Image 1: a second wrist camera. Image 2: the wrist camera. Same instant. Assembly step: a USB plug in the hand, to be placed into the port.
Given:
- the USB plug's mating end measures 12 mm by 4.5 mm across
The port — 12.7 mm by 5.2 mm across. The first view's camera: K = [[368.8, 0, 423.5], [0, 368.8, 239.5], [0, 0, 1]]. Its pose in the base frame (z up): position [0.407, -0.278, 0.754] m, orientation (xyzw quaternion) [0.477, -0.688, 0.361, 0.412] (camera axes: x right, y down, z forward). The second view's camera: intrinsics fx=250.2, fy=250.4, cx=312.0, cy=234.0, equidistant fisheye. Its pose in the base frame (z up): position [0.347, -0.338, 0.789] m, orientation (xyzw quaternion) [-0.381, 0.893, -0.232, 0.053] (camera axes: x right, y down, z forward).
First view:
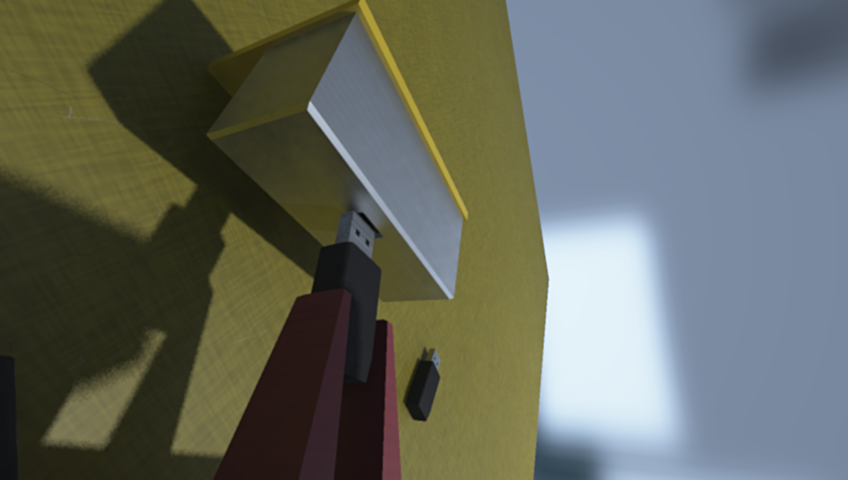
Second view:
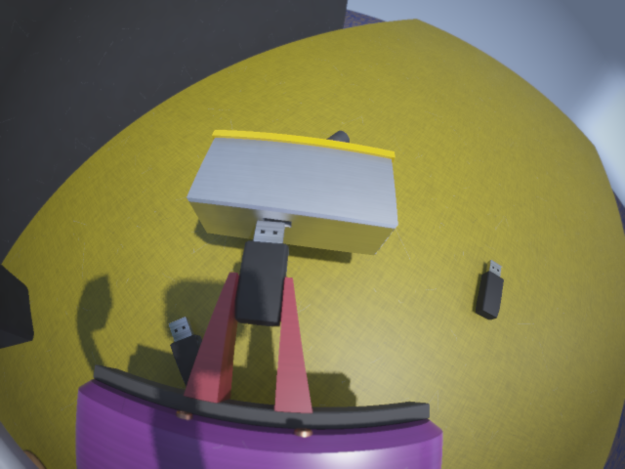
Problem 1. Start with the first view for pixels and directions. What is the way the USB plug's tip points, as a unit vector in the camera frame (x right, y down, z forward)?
[0.04, -0.84, 0.54]

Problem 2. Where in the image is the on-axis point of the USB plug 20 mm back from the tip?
(348, 284)

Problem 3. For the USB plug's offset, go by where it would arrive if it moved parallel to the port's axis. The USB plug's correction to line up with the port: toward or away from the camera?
Away

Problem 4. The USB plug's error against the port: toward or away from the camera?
Toward

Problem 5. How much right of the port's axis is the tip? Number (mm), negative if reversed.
-2.5

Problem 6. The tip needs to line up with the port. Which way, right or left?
Right

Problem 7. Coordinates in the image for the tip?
(358, 223)

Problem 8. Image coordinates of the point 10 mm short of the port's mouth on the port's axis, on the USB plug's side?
(358, 254)

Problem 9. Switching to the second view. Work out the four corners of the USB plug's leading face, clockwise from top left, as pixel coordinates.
(257, 220), (284, 222), (284, 228), (258, 226)

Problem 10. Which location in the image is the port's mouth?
(277, 222)

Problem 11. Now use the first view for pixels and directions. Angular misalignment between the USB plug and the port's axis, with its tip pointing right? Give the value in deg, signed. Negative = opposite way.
-6.5

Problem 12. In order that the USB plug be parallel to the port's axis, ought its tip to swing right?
Yes

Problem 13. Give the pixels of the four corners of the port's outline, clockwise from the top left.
(347, 214), (363, 211), (384, 237), (369, 239)

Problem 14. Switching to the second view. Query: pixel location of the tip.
(271, 224)

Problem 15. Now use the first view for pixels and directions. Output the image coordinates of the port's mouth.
(366, 226)

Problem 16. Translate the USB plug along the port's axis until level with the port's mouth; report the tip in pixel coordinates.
(359, 221)

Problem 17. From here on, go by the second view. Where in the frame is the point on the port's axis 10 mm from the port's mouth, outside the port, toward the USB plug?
(273, 243)

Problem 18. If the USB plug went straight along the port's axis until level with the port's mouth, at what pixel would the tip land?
(271, 222)

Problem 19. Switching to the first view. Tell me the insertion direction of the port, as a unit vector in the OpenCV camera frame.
[0.15, -0.82, 0.55]

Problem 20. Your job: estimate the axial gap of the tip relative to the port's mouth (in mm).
0.7 mm

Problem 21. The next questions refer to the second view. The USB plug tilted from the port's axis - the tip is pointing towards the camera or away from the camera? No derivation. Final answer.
Away

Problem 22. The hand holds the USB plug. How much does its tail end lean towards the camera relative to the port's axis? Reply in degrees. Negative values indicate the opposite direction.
6.0
